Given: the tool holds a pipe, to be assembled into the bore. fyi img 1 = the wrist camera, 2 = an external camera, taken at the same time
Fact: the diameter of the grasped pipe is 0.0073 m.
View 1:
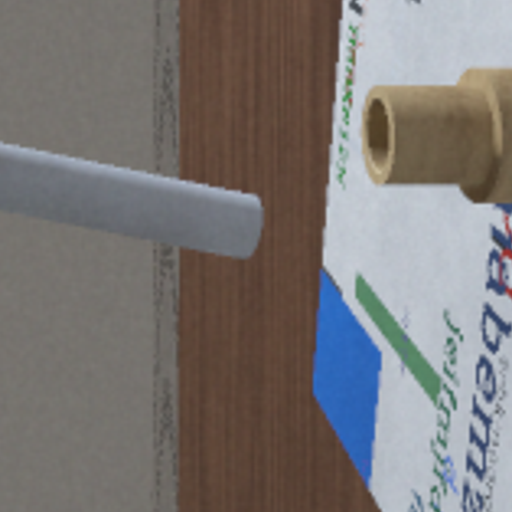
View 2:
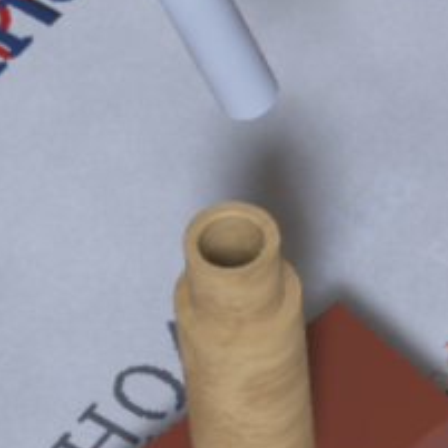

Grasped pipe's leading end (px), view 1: [248, 227]
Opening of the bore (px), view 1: [377, 135]
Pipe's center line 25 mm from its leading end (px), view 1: [40, 184]
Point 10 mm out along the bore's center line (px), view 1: [290, 135]
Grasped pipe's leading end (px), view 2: [248, 92]
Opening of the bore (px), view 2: [230, 240]
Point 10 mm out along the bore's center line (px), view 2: [225, 188]
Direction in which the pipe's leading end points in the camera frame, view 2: [0.23, 0.45, 0.86]
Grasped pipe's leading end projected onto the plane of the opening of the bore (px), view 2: [256, 172]
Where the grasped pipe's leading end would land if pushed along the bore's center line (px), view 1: [380, 227]
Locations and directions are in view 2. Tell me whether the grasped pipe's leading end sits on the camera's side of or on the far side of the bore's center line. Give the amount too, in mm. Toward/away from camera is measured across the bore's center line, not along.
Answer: Far side, 9.7 mm
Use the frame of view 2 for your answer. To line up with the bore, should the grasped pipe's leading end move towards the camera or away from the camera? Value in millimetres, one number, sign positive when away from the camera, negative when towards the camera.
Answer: -9.7
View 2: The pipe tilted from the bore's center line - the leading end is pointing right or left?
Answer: Right
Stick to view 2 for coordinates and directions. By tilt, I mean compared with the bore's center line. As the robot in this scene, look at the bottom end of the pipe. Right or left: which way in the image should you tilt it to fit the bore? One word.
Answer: left
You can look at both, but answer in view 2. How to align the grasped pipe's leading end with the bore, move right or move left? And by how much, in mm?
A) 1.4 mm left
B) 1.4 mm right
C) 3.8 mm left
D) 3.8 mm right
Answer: C
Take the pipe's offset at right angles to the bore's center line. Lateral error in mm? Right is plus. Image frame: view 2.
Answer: 3.8 mm
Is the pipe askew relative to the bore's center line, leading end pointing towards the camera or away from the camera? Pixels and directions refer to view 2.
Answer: Away
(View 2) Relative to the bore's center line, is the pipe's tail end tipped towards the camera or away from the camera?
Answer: Towards
